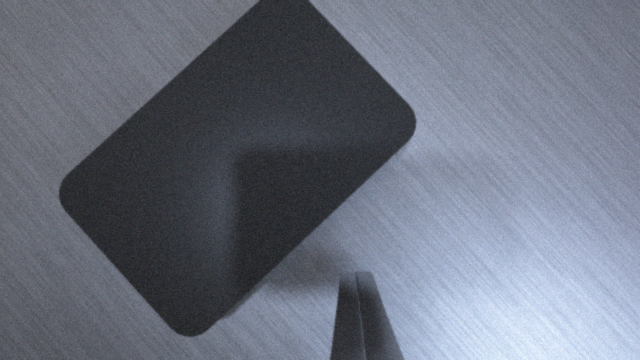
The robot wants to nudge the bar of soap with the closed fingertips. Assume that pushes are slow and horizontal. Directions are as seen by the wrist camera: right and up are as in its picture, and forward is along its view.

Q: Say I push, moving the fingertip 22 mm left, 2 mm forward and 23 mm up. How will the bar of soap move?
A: It slides along with almost no turn.

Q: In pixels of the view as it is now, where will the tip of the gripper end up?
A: [281, 199]
